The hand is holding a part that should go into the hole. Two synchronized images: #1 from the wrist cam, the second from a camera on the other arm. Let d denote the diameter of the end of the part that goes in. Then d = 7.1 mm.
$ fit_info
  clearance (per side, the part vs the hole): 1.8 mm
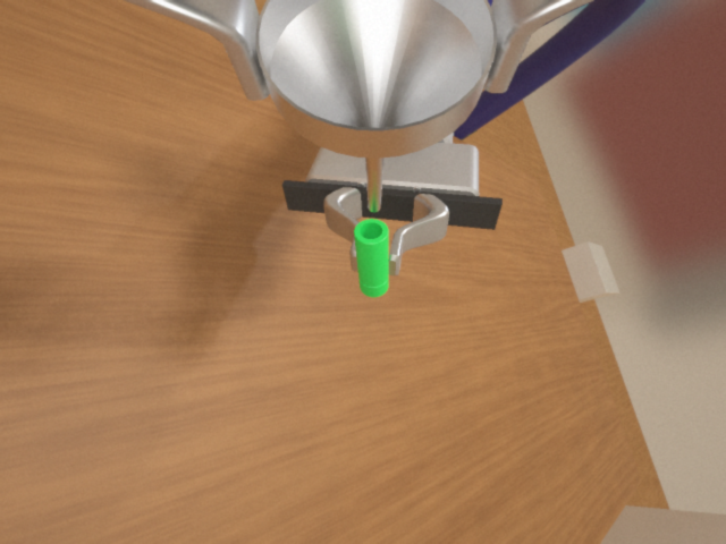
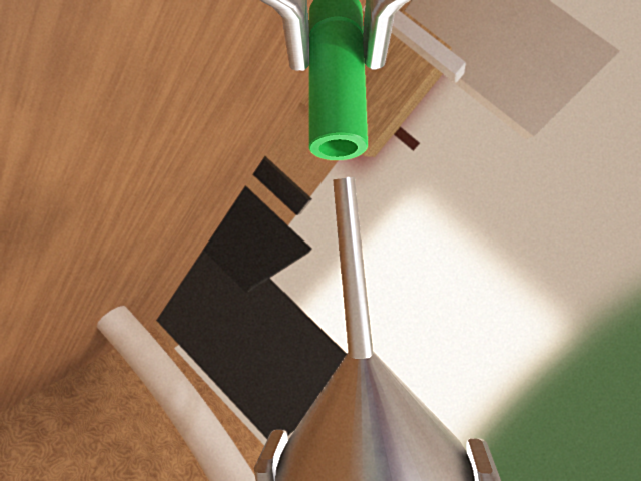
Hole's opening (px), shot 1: (371, 230)
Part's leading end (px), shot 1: (374, 206)
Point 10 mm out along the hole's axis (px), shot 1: (370, 215)
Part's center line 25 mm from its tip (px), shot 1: (374, 178)
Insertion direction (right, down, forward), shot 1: [0.05, 0.62, 0.79]
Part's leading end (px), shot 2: (343, 178)
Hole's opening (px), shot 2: (338, 148)
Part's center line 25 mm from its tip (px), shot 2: (352, 272)
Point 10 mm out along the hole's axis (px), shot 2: (339, 182)
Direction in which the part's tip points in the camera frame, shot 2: [-0.11, -0.99, -0.13]
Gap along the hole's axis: 10.8 mm
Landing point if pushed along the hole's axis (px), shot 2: (342, 140)
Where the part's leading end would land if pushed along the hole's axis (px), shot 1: (375, 223)

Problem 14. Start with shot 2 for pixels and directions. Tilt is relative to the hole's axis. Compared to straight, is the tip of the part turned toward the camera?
Yes

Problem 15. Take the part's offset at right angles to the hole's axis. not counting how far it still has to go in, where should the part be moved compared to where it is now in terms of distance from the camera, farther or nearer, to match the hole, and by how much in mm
farther, 5.0 mm

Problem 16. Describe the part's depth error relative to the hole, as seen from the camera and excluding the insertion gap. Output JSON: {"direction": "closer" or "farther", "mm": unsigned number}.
{"direction": "closer", "mm": 5.0}

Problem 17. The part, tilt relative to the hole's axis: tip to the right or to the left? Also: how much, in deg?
4 degrees left

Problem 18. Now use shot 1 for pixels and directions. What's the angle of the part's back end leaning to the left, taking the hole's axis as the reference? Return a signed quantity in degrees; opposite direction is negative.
-1
